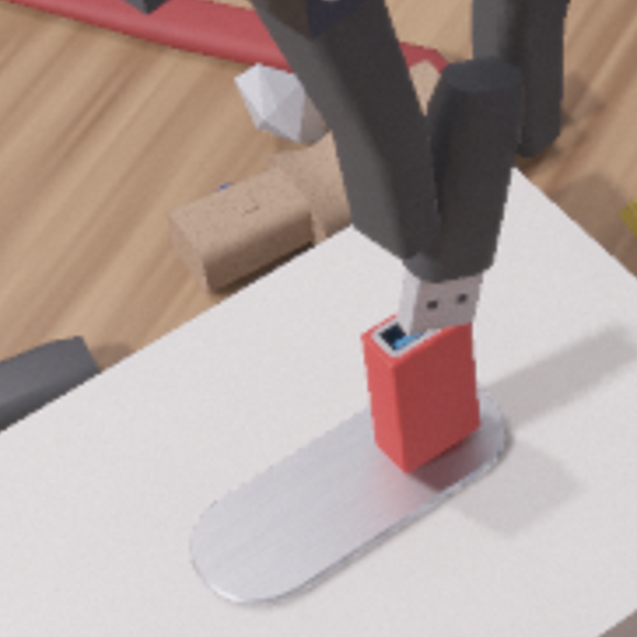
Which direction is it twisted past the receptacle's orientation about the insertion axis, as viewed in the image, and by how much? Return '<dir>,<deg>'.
clockwise,9
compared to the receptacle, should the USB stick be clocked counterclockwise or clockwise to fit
counterclockwise
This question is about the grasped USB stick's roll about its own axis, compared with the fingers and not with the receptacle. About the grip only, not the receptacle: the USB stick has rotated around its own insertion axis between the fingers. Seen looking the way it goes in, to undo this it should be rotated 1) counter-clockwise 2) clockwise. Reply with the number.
1
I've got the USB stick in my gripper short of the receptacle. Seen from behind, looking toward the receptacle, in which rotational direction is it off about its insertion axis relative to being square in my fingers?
Clockwise
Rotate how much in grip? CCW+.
+19°
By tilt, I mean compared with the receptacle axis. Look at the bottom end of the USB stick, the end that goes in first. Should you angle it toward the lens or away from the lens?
away
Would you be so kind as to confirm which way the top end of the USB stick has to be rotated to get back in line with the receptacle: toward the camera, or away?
Toward
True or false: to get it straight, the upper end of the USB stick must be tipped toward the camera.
True
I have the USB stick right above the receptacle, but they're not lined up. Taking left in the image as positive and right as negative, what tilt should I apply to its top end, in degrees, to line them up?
13°
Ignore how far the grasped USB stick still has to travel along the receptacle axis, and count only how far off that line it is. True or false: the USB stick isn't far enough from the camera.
True
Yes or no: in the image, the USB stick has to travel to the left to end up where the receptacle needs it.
Yes
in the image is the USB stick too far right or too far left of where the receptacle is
too far right
